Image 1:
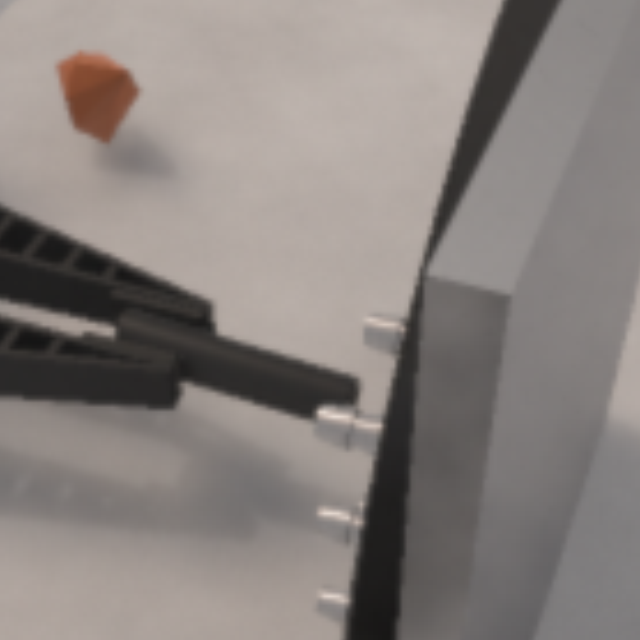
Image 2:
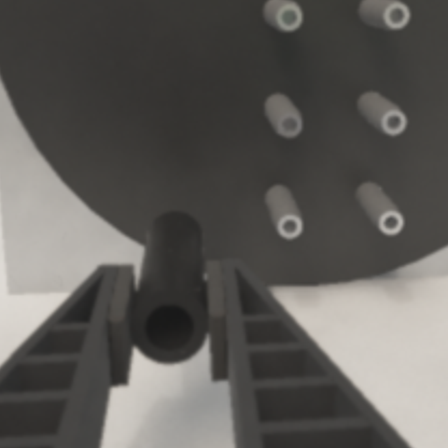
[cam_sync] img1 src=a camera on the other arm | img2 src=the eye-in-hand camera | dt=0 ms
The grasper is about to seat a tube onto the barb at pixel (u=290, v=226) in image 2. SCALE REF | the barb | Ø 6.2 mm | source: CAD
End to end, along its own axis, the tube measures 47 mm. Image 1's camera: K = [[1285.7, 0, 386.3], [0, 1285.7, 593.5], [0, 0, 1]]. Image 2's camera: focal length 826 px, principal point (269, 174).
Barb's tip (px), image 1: (362, 511)
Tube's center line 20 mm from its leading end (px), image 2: (173, 269)
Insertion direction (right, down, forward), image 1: [0.95, 0.27, -0.17]
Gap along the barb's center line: 9.9 mm
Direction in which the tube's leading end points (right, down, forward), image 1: [0.94, 0.31, -0.12]
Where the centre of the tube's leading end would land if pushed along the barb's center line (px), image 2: (176, 222)
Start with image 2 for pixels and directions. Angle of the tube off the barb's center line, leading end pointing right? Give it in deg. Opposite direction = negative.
-1
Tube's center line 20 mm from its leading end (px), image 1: (253, 374)
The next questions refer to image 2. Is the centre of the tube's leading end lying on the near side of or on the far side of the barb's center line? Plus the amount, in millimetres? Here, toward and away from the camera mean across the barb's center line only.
5.1 mm to the near side
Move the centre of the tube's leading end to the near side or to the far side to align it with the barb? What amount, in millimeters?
5.1 mm to the far side
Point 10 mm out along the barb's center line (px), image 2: (296, 242)
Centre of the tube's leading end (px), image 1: (352, 404)
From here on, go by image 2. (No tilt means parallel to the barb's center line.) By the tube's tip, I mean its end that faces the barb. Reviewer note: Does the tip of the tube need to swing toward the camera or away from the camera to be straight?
The tip needs to swing 3° toward the camera.
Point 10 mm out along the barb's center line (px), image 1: (309, 496)
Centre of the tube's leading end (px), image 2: (175, 238)
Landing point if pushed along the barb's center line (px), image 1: (402, 418)
